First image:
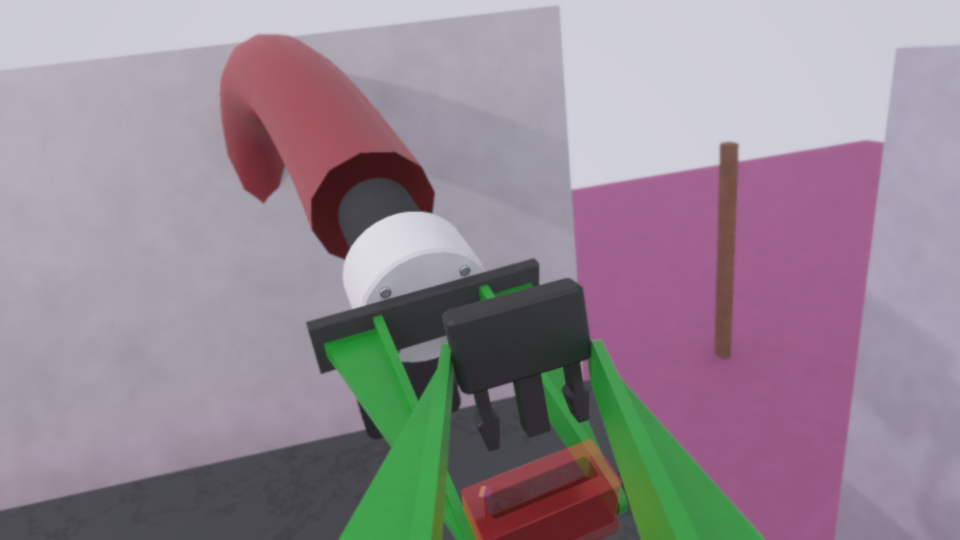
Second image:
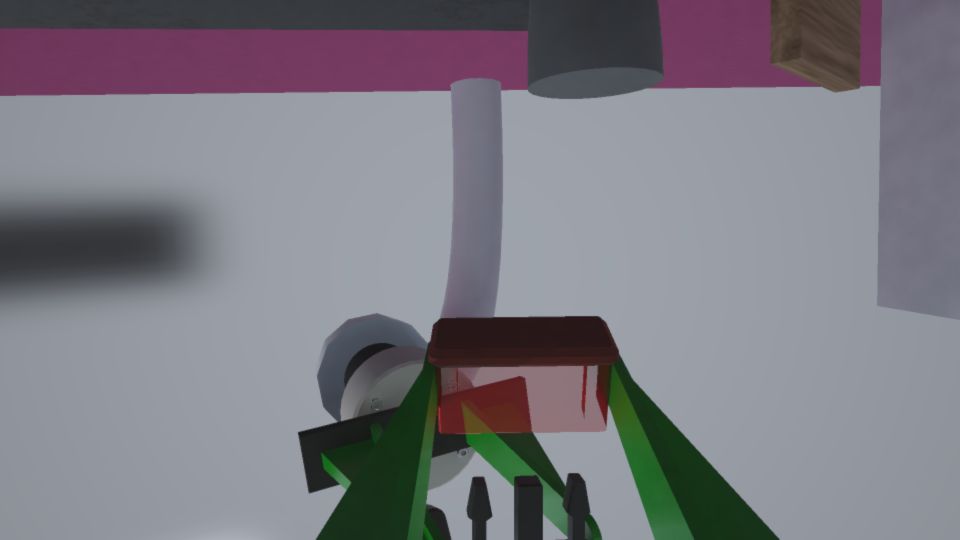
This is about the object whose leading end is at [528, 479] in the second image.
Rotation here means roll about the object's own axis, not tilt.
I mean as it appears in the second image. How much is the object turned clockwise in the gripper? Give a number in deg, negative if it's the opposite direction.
14

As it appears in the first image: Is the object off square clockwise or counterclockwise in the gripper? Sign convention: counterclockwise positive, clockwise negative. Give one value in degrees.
14

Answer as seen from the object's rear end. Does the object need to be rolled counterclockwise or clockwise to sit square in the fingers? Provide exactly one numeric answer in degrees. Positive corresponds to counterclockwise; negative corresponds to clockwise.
-14

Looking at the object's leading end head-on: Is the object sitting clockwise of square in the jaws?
Yes
